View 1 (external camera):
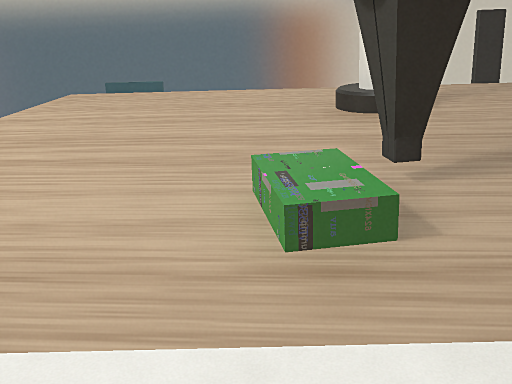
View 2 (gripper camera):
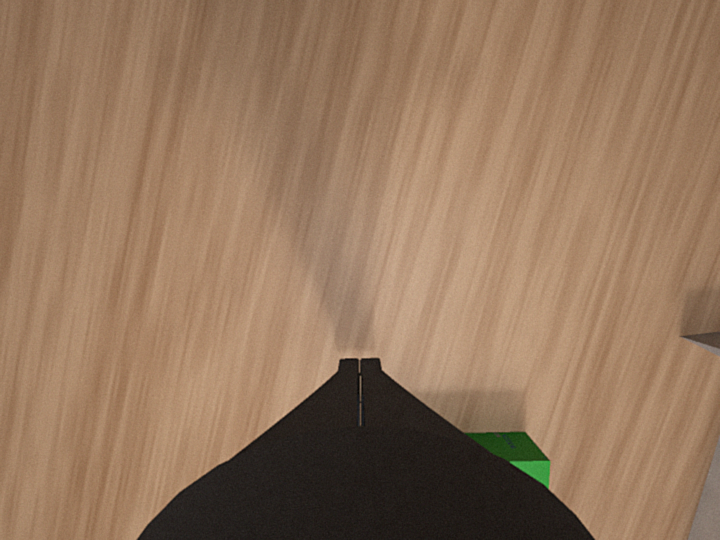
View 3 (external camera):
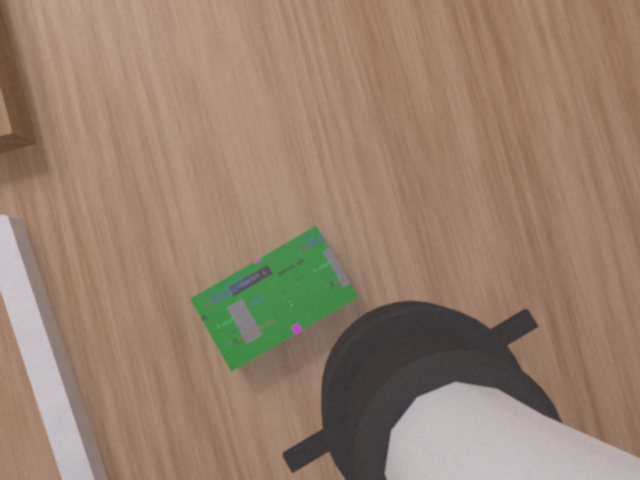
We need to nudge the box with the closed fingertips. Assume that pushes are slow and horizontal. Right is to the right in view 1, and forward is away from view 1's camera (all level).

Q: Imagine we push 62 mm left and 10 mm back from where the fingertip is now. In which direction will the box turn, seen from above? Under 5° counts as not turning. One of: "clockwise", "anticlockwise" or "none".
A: anticlockwise
